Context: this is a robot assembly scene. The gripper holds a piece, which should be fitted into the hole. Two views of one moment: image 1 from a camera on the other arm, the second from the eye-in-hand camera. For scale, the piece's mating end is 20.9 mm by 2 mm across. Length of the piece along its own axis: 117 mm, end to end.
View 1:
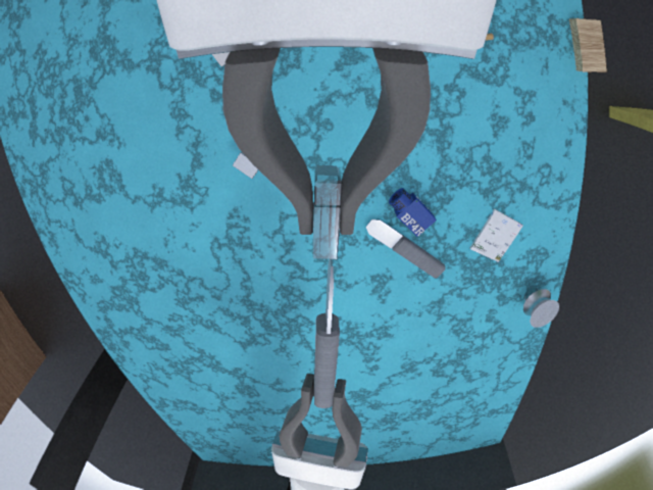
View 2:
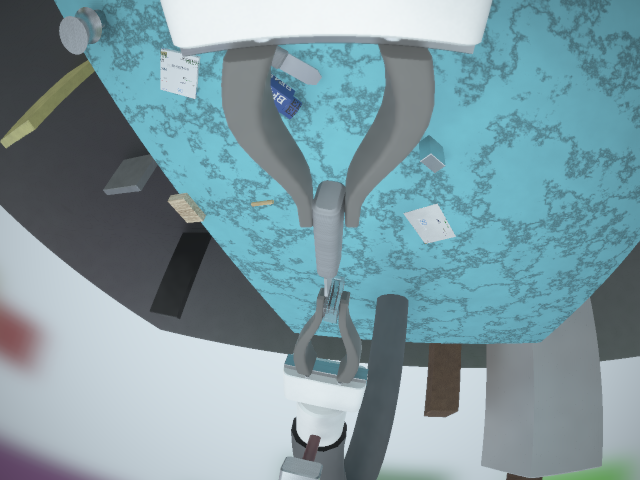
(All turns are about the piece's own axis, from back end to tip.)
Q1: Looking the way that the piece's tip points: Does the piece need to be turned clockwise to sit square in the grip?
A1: No

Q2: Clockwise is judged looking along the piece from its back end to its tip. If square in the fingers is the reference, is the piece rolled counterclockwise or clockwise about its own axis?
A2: Clockwise

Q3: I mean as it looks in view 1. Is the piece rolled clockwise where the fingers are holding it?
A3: No

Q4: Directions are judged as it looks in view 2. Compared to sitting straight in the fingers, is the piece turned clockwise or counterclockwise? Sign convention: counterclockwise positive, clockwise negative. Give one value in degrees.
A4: -14
